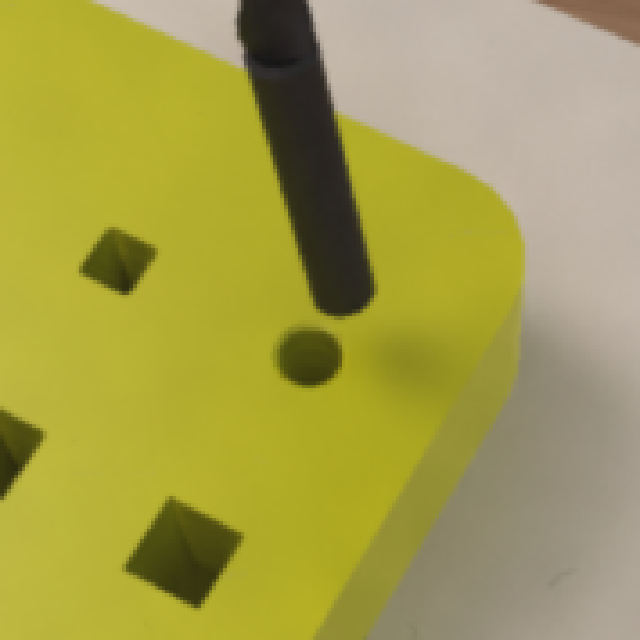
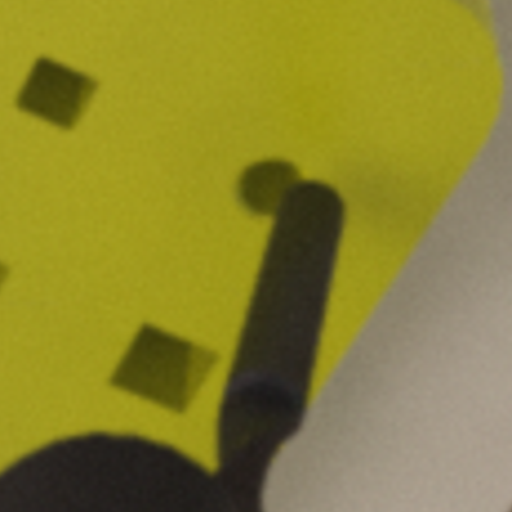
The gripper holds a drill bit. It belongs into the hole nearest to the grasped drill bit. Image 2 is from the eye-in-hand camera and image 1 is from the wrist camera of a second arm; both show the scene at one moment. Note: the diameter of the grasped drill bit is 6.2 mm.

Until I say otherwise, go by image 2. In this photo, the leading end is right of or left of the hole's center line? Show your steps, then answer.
Leading end at (312, 208), hole at (272, 190)
Gap along the axis ≈ 6.9 mm
Pushed straight in, it lands at (312, 165)
Its miss has a component of 39.1 px right
Scale that way ≈ 10.58 px/mm
Offset = 39.1 / 10.58 = 3.7 mm
Answer: Right
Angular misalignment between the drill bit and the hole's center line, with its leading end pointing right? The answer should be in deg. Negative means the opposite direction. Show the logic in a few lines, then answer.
Leading end at (312, 208)
30 mm back along its center line: (266, 392)
If it were straight, that would be at (310, 445)
The difference has a component of 45.3 px left
At about 13.53 px/mm, that's 45.3 / 13.53 = 3.3 mm
Its rear end leans asin(3.3 / 30) = 6° that way, so its leading end points right
Answer: +6
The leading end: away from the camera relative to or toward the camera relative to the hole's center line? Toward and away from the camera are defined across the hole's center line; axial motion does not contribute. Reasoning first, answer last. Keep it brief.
Image 2: leading end at (312, 208), hole at (272, 190)
Image 1: leading end at (344, 295), hole at (309, 354)
Let g be the gap along the axis, d the offset away from image 2's camera, and s the offset to the right in image 2
s ≈ 3.7 mm
In image 2 it looks 1.4 mm out along the axis: 0.56 g + 0.83 d - 0.02 s = 1.4
In image 1 it looks 5.1 mm out along the axis: 0.46 g - 0.87 d - 0.19 s = 5.1
Solving: g = 7.0 mm, d = -3.0 mm
Answer: Toward
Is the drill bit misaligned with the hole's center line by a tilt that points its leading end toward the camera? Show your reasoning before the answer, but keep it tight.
Leading end at (312, 208)
30 mm back along its center line: (266, 392)
If it were straight, that would be at (310, 445)
The difference has a component of 47.1 px toward the camera
At about 10.74 px/mm, that's 47.1 / 10.74 = 4.4 mm
Its rear end leans asin(4.4 / 30) = 8° that way, so its leading end points away from the camera
Answer: No
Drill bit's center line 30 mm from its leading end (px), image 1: (286, 69)
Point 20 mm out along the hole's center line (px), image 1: (292, 251)
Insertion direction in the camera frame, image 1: [0.04, 0.36, 0.93]
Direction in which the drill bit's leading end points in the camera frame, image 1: [0.15, 0.49, 0.86]
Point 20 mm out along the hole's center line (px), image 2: (266, 328)
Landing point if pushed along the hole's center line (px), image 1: (348, 329)
